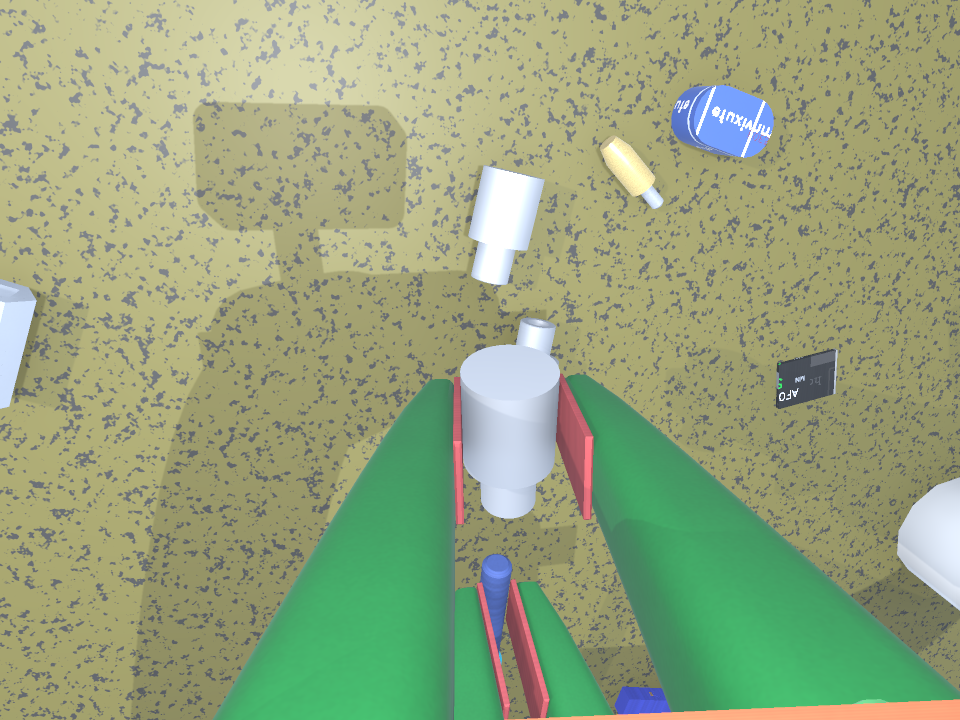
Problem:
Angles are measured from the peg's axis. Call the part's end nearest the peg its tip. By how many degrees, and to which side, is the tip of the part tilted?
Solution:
5° to the right

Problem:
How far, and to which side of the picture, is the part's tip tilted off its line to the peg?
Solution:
5° to the right

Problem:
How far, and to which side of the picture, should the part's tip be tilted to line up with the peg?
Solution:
5° to the left

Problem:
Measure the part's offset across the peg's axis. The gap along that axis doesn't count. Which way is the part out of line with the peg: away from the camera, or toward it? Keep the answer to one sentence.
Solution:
It is out of line toward the camera.
